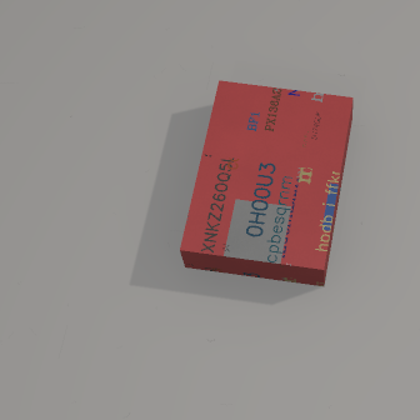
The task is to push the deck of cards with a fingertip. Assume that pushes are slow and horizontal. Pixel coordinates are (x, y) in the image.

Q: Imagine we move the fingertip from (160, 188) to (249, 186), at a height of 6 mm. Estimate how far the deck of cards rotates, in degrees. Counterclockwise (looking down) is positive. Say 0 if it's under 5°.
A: 0
